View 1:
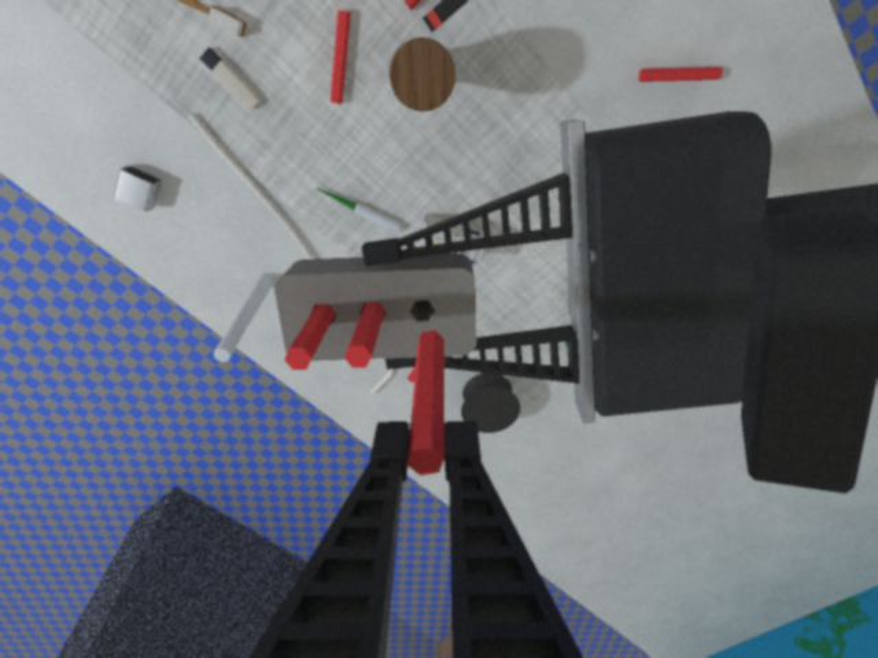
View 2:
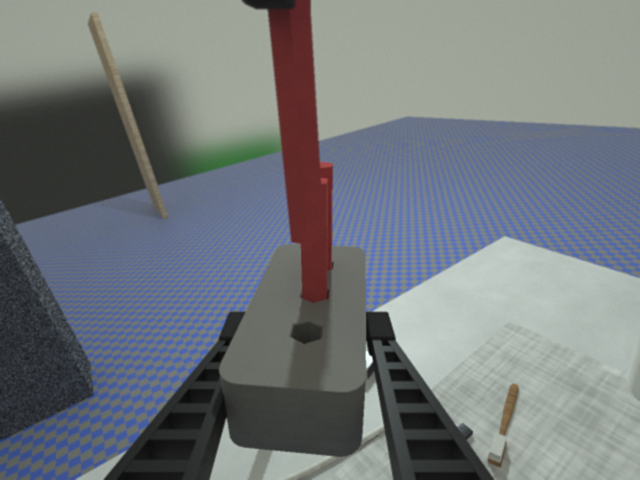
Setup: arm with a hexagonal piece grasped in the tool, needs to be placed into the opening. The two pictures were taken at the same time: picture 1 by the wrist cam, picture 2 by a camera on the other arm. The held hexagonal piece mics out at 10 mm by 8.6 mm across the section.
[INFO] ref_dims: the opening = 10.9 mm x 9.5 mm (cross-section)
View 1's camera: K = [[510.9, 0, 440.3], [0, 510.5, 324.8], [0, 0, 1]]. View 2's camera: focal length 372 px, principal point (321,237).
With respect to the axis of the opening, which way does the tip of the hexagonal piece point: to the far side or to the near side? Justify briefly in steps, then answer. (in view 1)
If it were straight, the hexagonal piece would be seen about 25° from end-on
It's seen about 28° from end-on
Its rear end leans 28 - 25 = 3° to the far side, so its tip points to the near side
So: Near side

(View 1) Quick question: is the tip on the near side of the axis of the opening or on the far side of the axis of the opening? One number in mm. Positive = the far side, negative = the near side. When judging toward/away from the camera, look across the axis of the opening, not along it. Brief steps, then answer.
View 1: tip at (430,341), opening at (422,311)
View 2: tip at (307,237), opening at (306,331)
Let g be the gap along the axis, d the offset away from view 1's camera, and s the offset to the right in view 1
s ≈ 4.1 mm
In view 1 it looks 10.6 mm out along the axis: 0.37 g + 0.93 d - 0.02 s = 10.6
In view 2 it looks 23.8 mm out along the axis: 0.78 g + 0.17 d - 0.6 s = 23.8
Solving: g = 34.1 mm, d = -2.1 mm
So: -2.1

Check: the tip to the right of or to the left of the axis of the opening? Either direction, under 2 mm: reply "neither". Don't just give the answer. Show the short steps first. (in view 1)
Tip at (430,341), opening at (422,311)
Gap along the axis ≈ 34.1 mm
Pushed straight in, it lands at (432,307)
Its miss has a component of 9.6 px right
Scale that way ≈ 2.35 px/mm
Offset = 9.6 / 2.35 = 4.1 mm
So: Right

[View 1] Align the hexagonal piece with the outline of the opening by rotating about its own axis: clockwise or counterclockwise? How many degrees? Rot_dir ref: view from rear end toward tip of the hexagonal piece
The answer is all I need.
Clockwise, 11 deg

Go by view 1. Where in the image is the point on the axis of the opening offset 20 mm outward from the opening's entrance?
(420,329)

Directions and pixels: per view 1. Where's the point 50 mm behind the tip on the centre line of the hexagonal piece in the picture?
(427,426)

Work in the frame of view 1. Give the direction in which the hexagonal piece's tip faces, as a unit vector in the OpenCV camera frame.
[0.00, -0.44, 0.90]

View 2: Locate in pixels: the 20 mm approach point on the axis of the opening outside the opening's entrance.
(305,275)

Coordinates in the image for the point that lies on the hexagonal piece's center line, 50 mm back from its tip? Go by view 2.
(289,16)

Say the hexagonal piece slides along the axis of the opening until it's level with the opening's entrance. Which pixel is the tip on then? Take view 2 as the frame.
(309,340)
